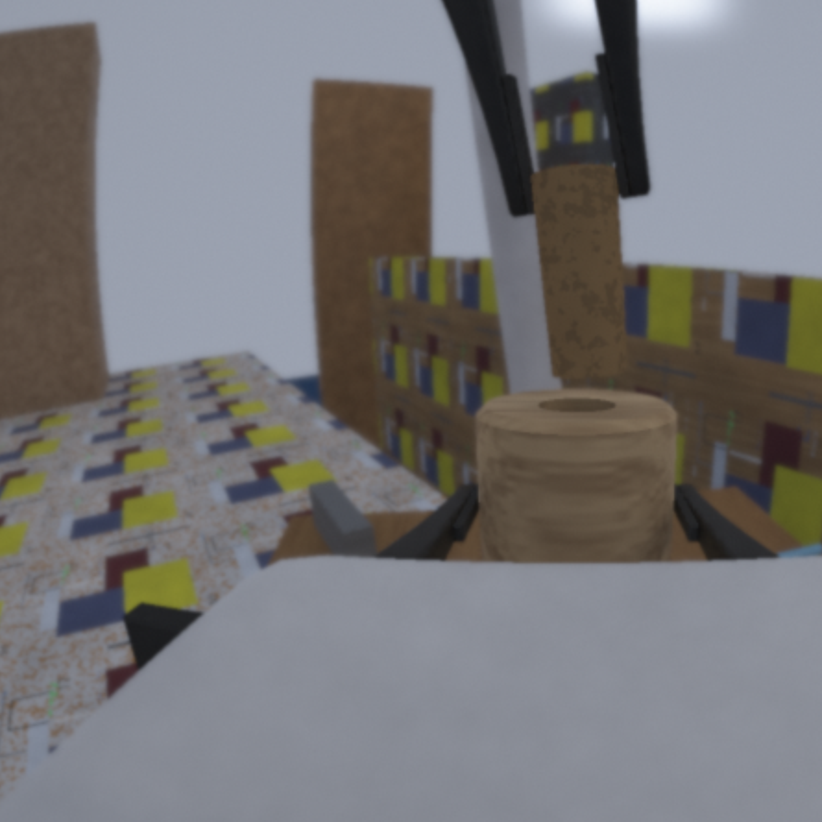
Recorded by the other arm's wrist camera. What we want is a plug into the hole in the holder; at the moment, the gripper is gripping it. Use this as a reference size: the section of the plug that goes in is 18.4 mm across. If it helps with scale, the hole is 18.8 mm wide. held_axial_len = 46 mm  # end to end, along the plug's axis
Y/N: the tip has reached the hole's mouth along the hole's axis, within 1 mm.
No
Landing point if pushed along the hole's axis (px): [589, 409]
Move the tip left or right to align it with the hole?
Left
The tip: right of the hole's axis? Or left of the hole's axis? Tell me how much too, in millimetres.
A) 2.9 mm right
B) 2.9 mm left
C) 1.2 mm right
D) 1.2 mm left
A
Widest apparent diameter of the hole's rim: 78 px
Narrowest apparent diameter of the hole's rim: 14 px
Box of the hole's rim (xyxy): [538, 398, 616, 412]
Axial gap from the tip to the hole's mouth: 8.3 mm
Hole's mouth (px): [577, 404]
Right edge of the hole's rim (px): [616, 404]
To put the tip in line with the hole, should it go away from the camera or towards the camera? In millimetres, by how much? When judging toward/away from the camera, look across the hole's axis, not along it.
Unclear from this view: probably between 1.0 mm away and 12.0 mm away. I'd look again from closer, or from another side.
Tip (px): [589, 373]
